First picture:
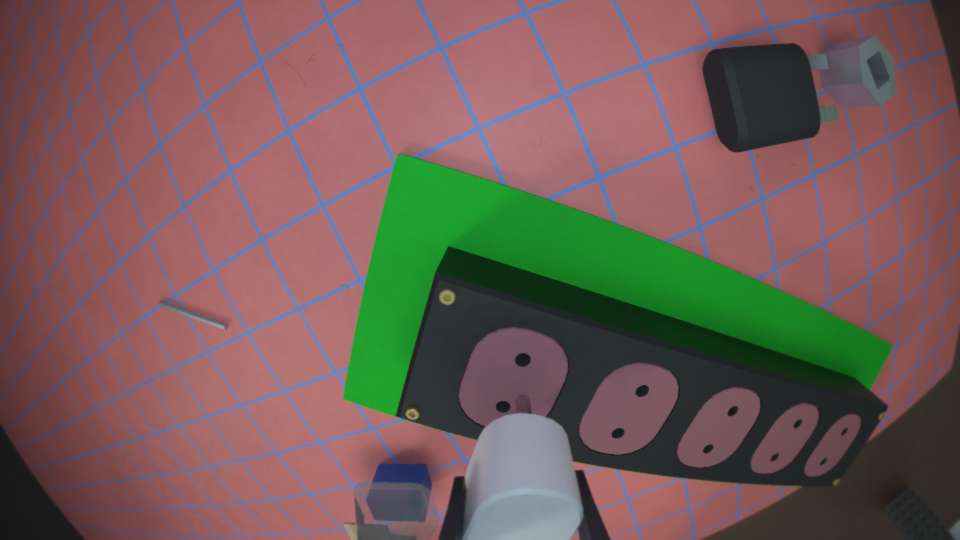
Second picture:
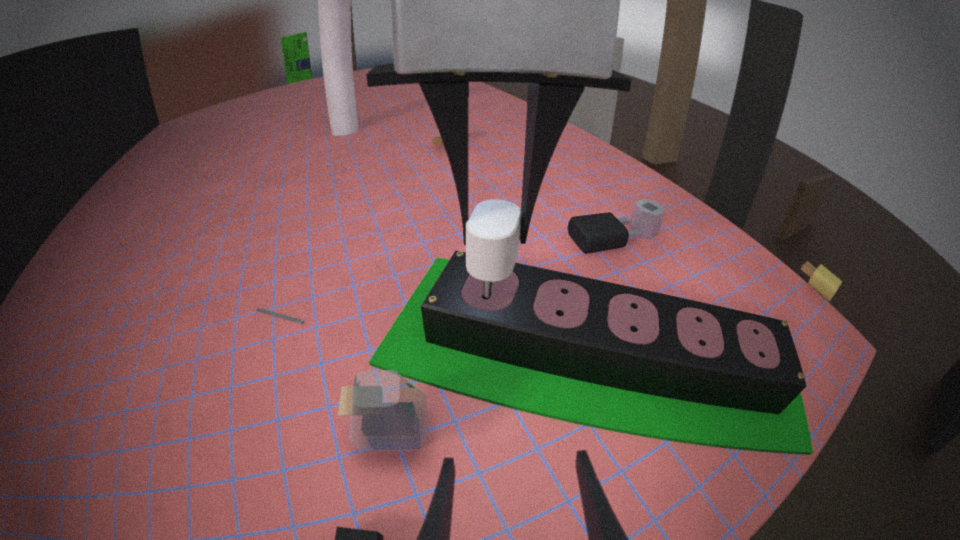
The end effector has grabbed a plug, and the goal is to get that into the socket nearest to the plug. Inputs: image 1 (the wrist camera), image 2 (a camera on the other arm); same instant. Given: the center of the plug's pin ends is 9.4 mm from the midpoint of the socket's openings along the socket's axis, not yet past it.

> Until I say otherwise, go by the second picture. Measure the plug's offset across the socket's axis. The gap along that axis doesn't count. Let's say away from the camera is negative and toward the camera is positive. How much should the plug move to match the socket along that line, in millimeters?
-8 mm
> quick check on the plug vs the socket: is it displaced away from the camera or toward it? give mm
toward the camera, 8 mm
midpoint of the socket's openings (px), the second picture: (490, 286)
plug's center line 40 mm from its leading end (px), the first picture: (518, 524)
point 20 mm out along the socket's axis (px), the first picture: (514, 422)
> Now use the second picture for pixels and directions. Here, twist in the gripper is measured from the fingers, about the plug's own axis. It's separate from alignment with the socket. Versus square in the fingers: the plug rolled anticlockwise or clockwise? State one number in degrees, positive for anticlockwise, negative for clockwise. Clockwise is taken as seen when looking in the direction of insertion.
-19
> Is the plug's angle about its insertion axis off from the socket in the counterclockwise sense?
Yes.
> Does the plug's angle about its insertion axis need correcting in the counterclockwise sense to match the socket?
No.
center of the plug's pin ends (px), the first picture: (513, 422)
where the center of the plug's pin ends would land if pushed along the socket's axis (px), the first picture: (512, 405)
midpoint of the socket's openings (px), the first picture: (512, 384)
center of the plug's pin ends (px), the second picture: (491, 283)
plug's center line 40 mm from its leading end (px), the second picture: (494, 224)
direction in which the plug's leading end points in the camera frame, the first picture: [0.03, -0.30, 0.95]
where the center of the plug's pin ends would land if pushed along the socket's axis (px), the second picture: (491, 295)
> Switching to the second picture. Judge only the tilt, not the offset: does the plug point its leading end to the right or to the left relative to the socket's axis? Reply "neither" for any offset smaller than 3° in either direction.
neither
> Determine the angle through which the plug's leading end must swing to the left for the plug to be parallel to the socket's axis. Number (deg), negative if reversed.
0
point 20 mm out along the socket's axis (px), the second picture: (491, 259)
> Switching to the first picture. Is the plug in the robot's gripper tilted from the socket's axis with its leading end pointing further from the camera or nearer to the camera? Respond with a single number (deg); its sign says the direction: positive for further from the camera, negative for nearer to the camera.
-1
